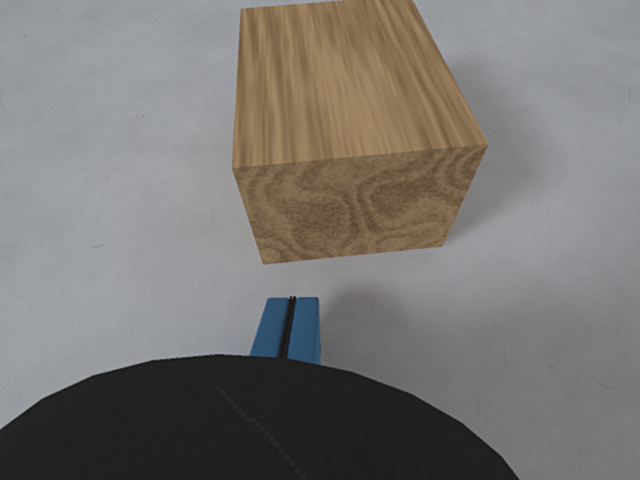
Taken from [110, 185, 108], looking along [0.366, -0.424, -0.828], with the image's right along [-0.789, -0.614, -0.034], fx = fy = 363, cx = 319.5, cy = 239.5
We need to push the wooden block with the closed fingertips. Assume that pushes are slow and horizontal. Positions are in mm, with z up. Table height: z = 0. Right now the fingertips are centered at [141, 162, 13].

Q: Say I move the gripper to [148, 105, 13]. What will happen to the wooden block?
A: It slides, and turns counterclockwise by about 15° (seen from above).
